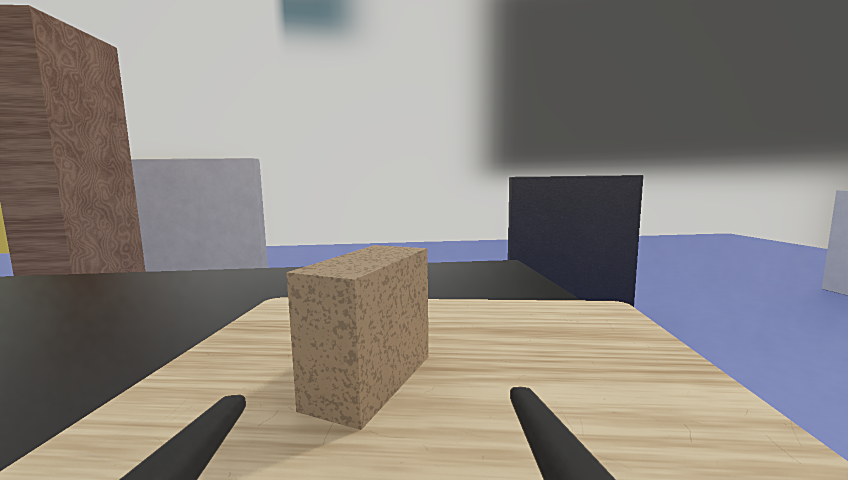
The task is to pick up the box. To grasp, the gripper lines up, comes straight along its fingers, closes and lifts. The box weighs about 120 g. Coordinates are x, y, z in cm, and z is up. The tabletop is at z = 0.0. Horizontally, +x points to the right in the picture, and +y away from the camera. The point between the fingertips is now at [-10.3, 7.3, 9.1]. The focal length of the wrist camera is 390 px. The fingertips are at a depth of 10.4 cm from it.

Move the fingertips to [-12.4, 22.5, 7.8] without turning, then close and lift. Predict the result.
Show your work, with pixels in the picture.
Open fingertips: [319, 289] and [426, 287]
Their height above the table: 7.8 cm
Way in: a finger hits the box at [311, 299].
Answer: A finger hits the box on the way in.
